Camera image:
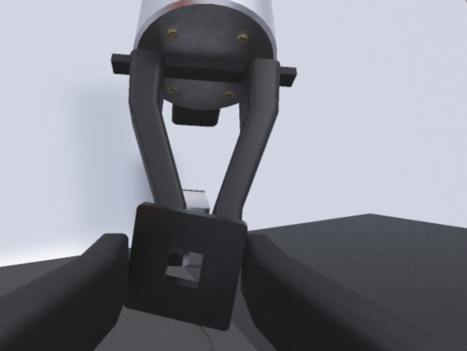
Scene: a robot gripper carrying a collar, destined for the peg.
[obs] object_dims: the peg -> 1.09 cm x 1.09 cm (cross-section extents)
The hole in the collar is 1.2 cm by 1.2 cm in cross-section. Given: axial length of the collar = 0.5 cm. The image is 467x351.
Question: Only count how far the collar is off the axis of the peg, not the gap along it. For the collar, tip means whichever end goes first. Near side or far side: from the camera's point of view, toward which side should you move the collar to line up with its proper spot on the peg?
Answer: Far side
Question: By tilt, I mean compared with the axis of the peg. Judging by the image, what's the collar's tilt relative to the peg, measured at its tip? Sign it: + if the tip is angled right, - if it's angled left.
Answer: 9°
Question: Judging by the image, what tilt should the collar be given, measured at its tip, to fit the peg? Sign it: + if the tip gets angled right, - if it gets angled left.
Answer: -9°
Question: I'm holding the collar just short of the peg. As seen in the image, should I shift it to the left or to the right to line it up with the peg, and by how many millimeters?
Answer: To the right, 5 mm
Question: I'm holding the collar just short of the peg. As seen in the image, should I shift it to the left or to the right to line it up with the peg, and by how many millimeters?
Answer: To the right, 5 mm
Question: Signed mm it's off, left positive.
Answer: 5 mm
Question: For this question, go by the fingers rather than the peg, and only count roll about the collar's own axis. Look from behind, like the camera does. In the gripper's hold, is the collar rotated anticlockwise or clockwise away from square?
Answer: It's rotated clockwise by 9 degrees.
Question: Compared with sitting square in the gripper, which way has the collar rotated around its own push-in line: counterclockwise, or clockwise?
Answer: It has rotated clockwise, by 9 degrees.
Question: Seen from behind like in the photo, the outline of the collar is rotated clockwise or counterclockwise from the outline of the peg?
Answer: clockwise
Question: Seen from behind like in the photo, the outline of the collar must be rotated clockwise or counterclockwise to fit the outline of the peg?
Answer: counterclockwise
